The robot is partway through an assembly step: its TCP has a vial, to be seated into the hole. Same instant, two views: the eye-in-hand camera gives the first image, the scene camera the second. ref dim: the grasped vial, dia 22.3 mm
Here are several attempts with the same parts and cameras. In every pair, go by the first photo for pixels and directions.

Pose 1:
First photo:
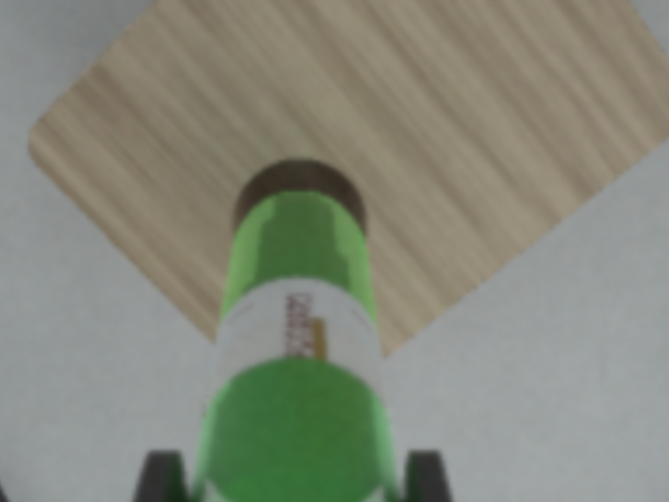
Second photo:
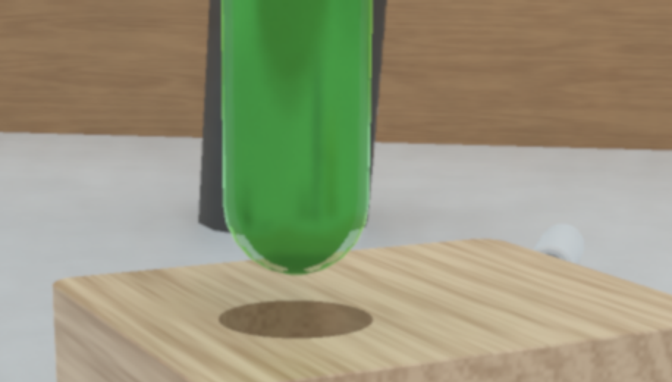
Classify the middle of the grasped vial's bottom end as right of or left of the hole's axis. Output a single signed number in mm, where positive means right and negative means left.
0.0

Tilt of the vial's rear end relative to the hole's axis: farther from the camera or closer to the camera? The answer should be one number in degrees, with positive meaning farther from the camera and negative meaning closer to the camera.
0

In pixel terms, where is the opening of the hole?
(299, 226)

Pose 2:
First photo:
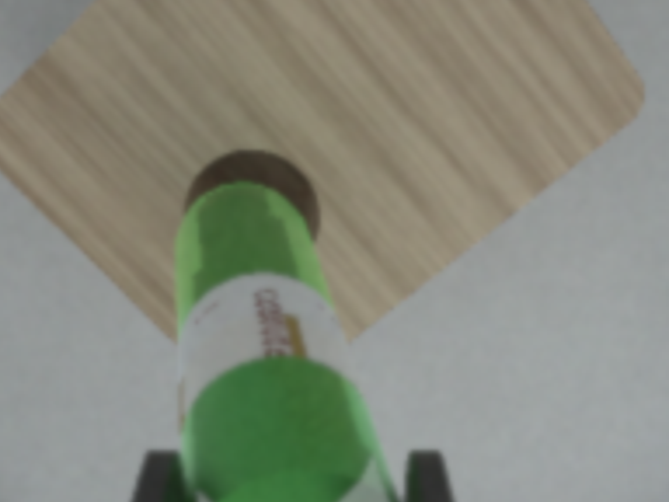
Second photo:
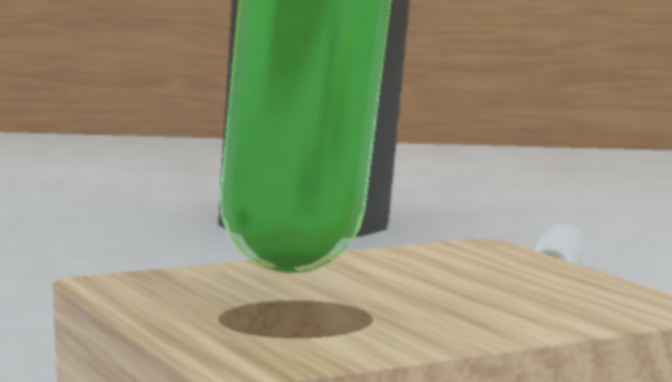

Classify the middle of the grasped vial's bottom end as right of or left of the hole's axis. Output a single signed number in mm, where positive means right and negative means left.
-1.8

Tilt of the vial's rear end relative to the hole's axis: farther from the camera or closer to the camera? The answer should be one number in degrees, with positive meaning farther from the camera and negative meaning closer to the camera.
-1

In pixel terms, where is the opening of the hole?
(252, 217)

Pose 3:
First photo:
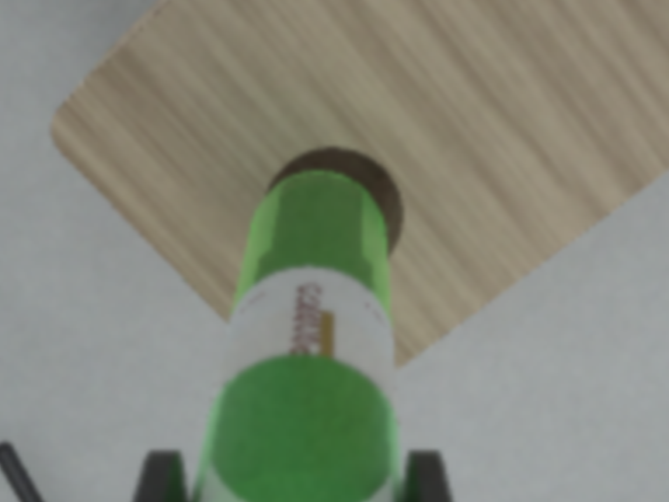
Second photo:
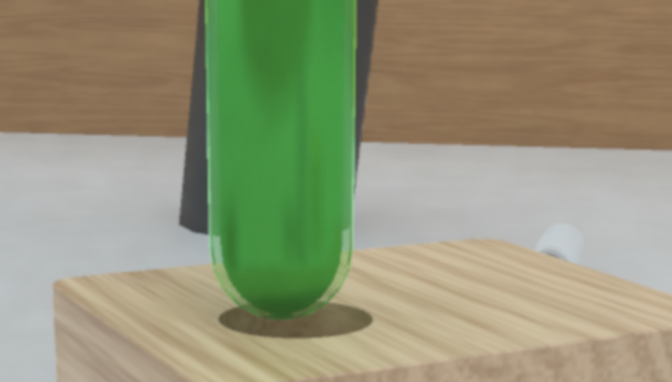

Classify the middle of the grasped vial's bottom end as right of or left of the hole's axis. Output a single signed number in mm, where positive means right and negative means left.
-2.2

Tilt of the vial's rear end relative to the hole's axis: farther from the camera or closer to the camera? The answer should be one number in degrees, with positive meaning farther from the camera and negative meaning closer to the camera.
0

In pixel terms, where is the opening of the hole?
(332, 217)

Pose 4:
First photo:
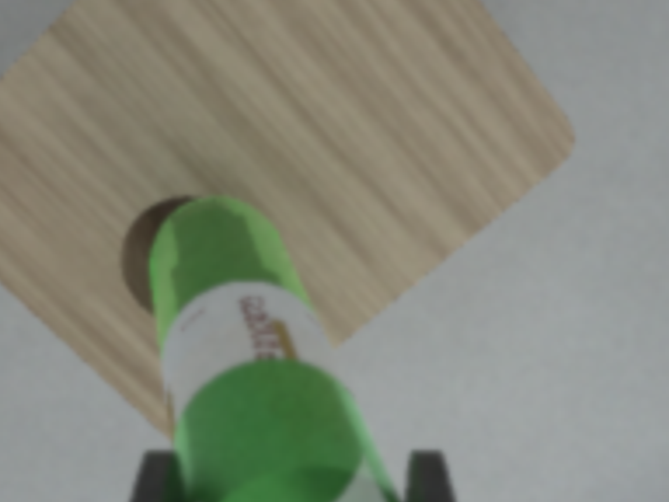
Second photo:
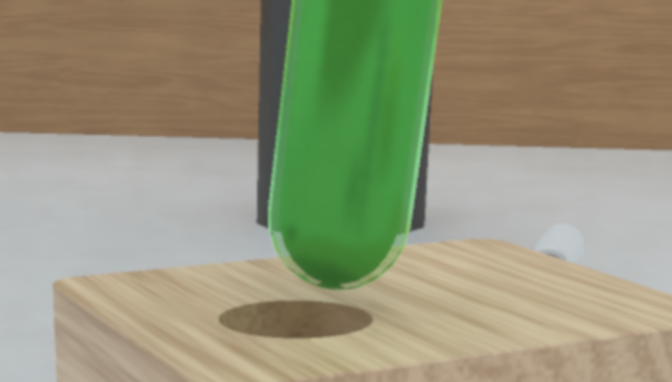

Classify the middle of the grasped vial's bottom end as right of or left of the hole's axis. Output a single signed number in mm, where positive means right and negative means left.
3.7

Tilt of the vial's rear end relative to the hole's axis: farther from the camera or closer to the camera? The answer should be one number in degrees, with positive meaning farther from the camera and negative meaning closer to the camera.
-1

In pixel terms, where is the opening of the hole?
(189, 263)
